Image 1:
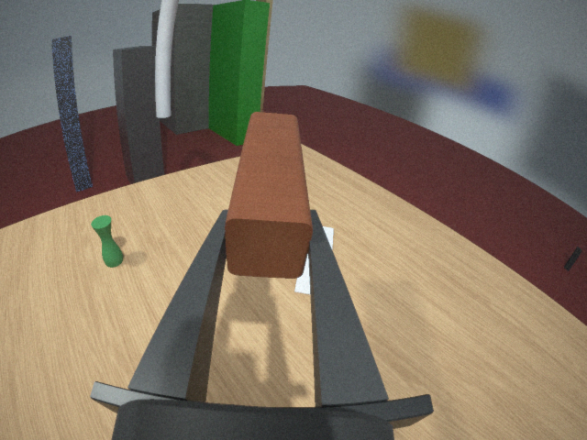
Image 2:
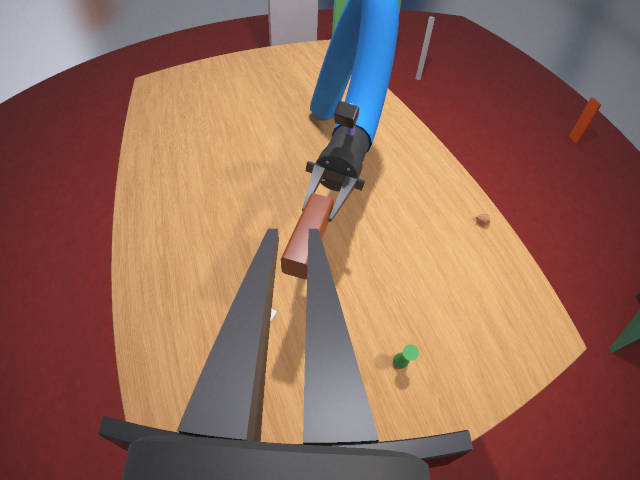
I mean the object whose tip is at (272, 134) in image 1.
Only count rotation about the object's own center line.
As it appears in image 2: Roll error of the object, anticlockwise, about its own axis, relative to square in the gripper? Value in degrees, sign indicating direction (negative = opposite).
+6

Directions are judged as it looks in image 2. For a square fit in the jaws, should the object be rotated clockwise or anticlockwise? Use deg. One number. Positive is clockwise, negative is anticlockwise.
+6
